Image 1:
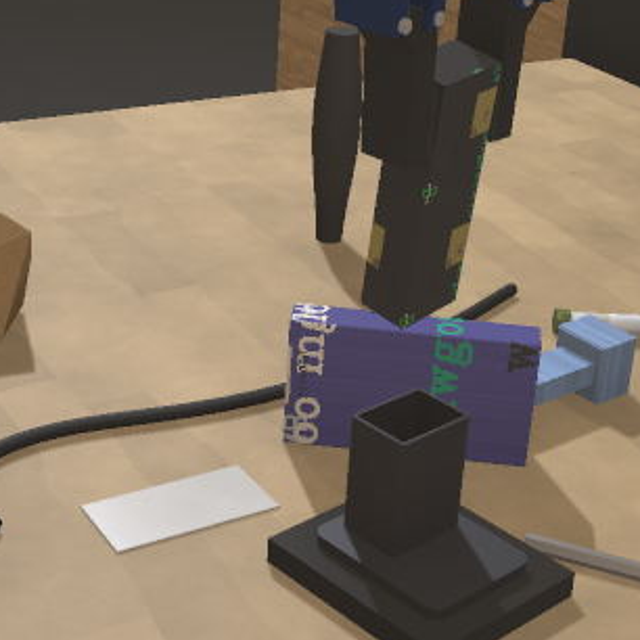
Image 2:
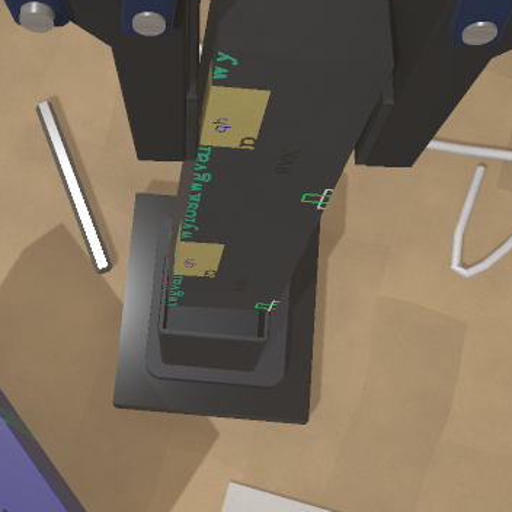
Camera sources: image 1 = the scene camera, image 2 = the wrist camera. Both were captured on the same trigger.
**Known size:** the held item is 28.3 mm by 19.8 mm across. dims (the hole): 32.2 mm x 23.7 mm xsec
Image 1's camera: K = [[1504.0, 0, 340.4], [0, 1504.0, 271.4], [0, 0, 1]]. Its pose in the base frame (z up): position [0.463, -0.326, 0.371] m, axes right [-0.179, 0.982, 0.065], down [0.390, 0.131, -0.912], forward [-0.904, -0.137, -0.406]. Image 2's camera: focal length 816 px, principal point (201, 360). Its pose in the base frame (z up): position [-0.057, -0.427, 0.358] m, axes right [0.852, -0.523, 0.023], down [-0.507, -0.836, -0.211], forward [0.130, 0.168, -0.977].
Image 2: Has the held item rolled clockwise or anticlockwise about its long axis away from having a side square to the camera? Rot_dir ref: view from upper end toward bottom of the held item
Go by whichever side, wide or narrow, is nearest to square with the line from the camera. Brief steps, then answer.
Across its bottom, its midline runs from (168, 271) to (273, 278)
Square to the camera, that would run from (170, 258) to (271, 290)
So it's rolled about 16° anticlockwise
Answer: anticlockwise
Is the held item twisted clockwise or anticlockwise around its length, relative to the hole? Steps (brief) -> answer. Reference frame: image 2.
Across its bottom, its midline runs from (168, 271) to (273, 278)
Matched to the hole, that would run from (168, 268) to (273, 281)
So it's rolled about 4° anticlockwise
Answer: anticlockwise
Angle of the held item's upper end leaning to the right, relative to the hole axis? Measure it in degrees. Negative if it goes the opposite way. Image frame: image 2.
4
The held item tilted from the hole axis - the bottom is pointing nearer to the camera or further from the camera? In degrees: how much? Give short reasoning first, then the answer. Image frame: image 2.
If it were straight, the held item would be seen about 18° from end-on
It's seen about 29° from end-on
Its upper end leans 29 - 18 = 11° further from the camera, so its bottom points nearer to the camera
Answer: 11° nearer
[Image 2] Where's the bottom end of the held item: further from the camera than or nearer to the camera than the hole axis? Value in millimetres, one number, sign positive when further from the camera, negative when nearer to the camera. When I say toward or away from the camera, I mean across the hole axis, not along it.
-6.4
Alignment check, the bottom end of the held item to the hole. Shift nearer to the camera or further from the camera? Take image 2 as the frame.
further
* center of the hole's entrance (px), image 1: (411, 415)
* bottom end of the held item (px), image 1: (408, 301)
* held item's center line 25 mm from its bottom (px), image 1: (418, 242)
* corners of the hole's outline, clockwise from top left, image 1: (356, 415), (418, 389), (466, 415), (403, 442)
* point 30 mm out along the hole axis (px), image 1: (418, 340)
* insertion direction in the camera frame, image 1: [-0.07, 0.91, 0.41]
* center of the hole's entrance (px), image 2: (216, 297)
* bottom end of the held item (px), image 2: (221, 274)
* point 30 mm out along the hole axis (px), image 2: (220, 267)
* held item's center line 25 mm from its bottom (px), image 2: (236, 226)
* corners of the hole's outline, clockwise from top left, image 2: (169, 257), (268, 266), (263, 337), (162, 328)
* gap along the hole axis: 42.7 mm
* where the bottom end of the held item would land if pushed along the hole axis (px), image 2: (214, 316)
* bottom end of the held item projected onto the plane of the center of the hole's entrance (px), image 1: (398, 408)
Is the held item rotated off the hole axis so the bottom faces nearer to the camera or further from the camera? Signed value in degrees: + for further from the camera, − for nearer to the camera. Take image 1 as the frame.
10
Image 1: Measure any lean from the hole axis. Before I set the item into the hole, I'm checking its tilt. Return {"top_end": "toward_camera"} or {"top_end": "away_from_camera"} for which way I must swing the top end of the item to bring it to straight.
{"top_end": "away_from_camera"}
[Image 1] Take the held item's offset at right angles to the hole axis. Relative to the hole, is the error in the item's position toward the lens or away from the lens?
Away from the lens
